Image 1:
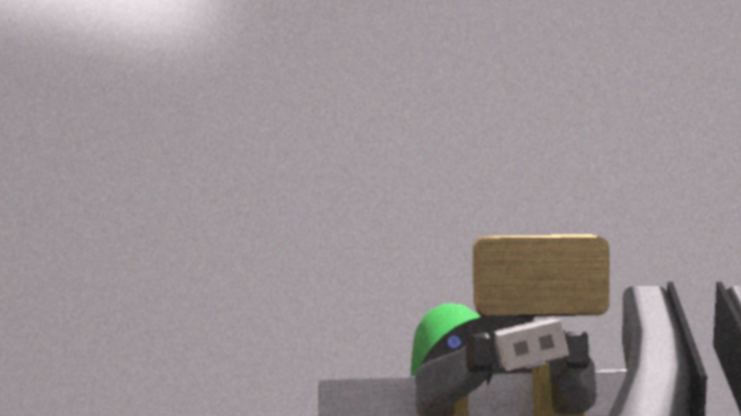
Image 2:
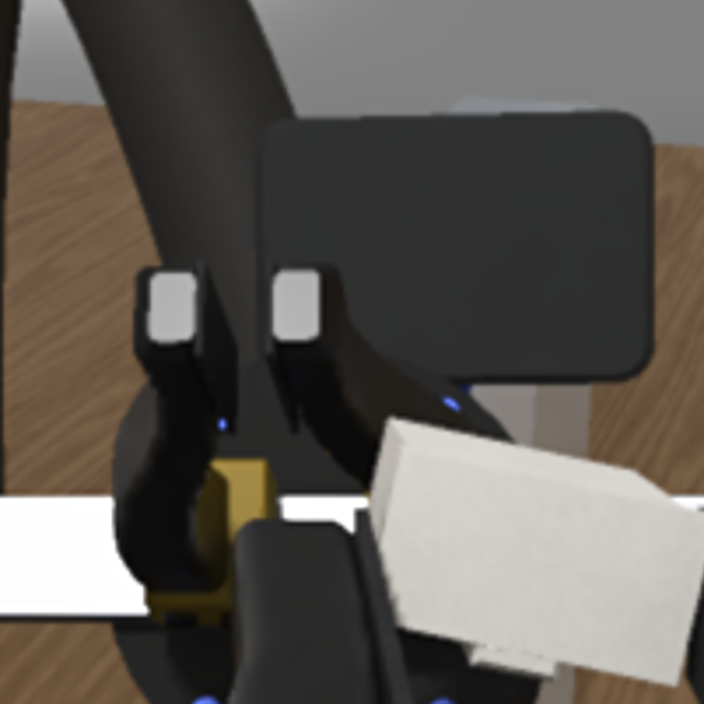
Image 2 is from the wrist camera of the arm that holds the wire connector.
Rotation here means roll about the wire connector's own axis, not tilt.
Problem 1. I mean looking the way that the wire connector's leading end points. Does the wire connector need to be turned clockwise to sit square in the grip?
no

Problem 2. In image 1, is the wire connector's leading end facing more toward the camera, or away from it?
toward
